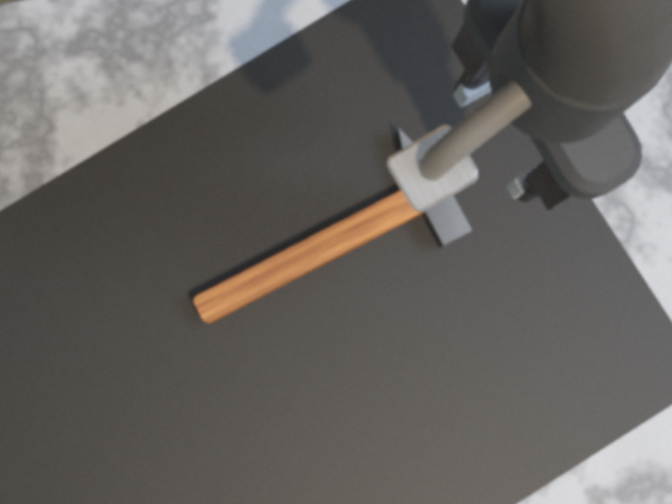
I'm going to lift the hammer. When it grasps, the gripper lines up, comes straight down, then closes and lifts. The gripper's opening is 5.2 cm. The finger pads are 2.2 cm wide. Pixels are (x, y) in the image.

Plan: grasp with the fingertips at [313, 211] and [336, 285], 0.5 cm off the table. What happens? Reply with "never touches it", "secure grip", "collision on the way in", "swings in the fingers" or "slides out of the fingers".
secure grip
